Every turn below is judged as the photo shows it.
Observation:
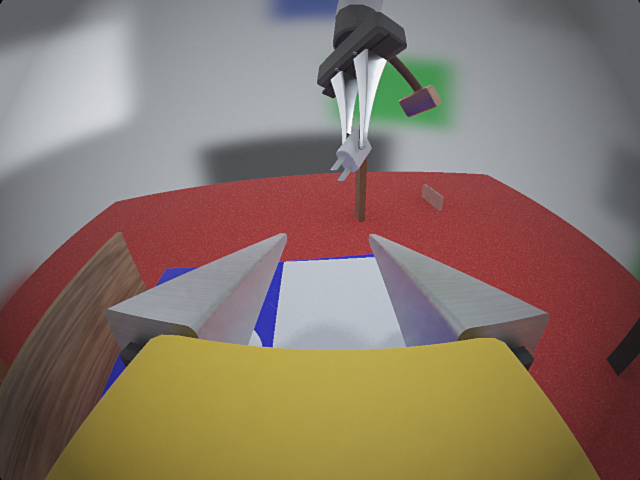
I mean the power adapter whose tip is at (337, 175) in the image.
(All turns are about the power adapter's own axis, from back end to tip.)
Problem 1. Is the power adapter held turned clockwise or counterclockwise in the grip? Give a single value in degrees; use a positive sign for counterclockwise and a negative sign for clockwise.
-19
